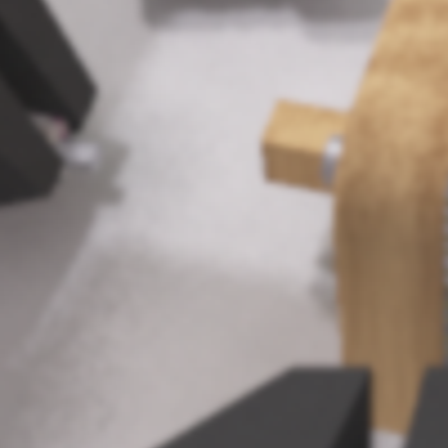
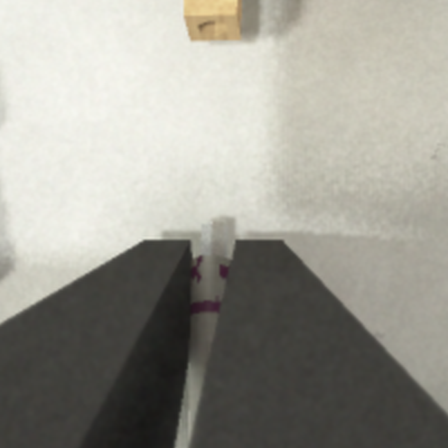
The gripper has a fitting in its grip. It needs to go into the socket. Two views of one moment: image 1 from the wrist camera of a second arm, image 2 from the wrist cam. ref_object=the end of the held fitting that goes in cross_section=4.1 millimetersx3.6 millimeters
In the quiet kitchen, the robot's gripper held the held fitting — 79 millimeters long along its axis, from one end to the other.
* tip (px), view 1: (96, 159)
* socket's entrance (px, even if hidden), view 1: (270, 140)
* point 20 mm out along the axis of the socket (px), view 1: (127, 113)
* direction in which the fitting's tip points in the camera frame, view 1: [0.97, 0.19, -0.12]
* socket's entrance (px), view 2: (212, 28)
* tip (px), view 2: (214, 225)
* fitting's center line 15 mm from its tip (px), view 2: (213, 327)
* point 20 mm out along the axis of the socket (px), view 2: (209, 159)
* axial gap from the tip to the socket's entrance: 26.3 mm
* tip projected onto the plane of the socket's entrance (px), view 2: (217, 61)
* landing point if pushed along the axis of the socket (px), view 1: (277, 194)
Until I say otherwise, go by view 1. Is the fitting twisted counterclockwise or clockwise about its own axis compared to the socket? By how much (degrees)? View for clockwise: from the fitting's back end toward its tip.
Can't tell exactly from this view: somewhere between 13° clockwise and 16° counterclockwise. I'd look again from closer, or from another side.
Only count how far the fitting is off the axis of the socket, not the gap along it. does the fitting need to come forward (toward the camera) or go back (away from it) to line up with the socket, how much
forward, 9.0 mm
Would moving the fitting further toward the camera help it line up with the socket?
Yes
